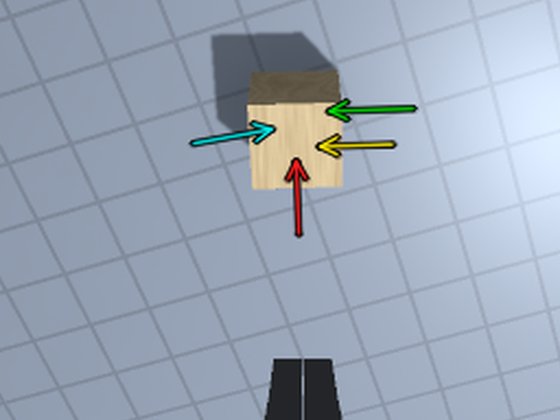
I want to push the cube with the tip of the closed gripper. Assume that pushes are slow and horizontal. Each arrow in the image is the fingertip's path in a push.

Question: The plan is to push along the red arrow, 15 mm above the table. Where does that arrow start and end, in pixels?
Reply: From [298, 234] to [296, 161]

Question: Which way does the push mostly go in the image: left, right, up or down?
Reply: up

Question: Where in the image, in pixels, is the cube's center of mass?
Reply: [296, 128]

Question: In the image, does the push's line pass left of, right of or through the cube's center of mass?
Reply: Through it

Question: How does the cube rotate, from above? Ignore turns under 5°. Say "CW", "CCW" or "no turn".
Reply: no turn
